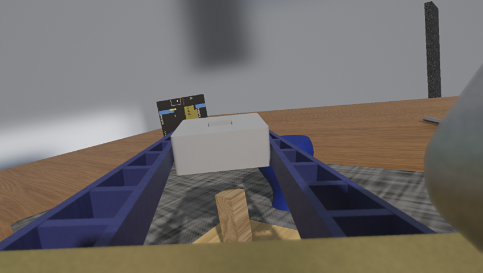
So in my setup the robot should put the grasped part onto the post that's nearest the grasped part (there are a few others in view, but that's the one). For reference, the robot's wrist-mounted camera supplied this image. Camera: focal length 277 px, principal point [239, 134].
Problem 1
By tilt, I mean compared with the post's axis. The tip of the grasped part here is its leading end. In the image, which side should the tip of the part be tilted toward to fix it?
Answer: Right
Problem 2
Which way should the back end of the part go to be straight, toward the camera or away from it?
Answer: Away from the camera, by 4°.
